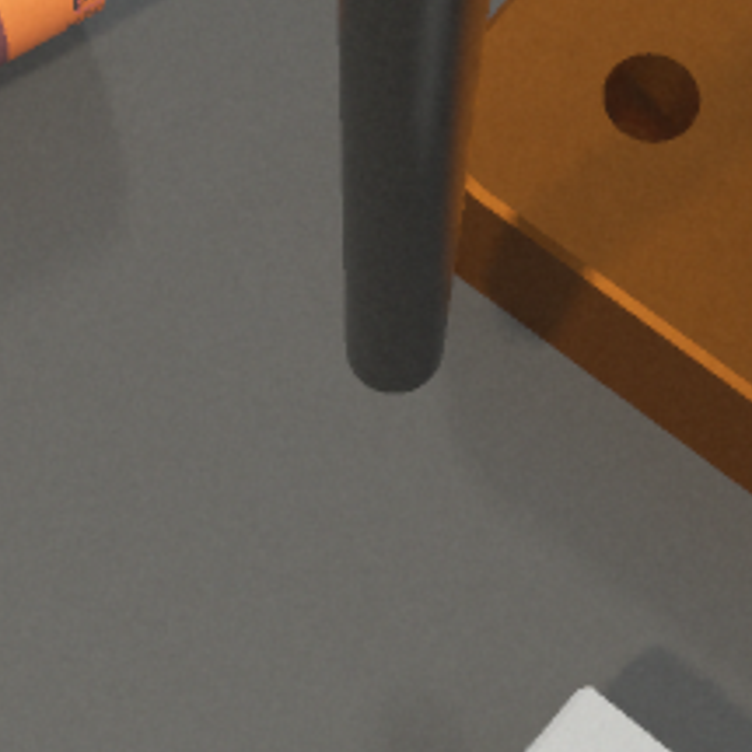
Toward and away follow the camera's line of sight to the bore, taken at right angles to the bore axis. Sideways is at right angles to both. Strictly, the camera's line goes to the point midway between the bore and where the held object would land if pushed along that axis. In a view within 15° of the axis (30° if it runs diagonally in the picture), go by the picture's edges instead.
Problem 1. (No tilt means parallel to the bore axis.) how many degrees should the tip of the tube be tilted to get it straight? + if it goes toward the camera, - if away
+6°

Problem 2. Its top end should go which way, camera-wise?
Away from the camera.

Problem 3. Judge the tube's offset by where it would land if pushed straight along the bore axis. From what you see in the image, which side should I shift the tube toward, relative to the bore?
The right

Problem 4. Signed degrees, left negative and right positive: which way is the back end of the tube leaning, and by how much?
-4°

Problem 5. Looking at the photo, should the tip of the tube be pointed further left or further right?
It should be pointed further left.

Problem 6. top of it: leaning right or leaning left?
left

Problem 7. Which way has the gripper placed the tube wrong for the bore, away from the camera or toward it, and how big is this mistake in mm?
Toward the camera, 30.0 mm.
